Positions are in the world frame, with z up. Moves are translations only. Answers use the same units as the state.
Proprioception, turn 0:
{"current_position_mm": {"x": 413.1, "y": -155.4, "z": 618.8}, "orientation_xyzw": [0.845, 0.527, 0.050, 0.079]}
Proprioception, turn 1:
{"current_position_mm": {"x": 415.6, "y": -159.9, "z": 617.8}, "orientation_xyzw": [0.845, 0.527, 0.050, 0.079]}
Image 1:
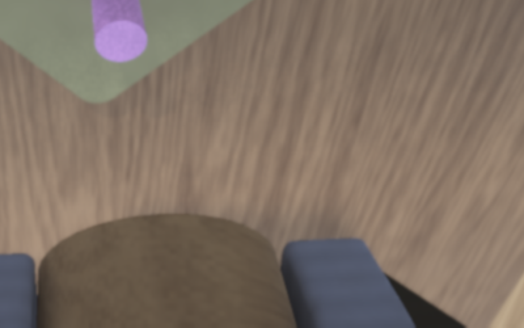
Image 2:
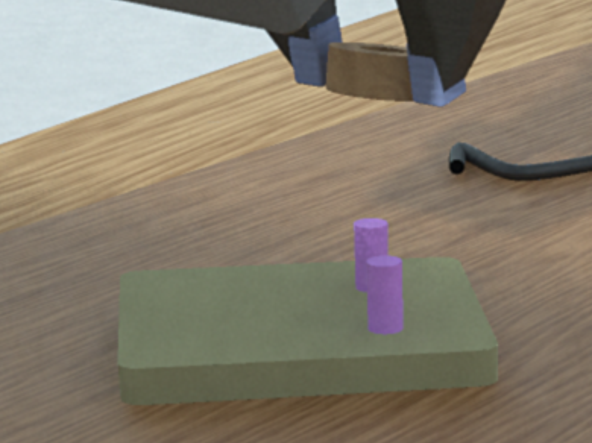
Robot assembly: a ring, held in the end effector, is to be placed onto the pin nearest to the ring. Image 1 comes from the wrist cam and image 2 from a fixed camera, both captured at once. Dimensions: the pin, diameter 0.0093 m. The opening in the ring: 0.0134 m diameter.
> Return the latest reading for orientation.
[0.845, 0.527, 0.050, 0.079]
